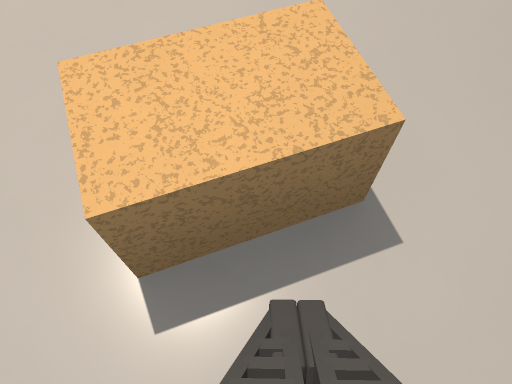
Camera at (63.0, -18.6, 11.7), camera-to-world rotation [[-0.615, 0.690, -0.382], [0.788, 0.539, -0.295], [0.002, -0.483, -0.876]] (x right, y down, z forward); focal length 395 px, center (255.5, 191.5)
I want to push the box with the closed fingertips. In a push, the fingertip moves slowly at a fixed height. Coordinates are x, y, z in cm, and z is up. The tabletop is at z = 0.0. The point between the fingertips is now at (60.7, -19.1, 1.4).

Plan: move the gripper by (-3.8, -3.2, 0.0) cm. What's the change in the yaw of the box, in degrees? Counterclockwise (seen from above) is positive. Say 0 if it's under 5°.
22

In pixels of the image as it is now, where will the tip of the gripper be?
(283, 153)
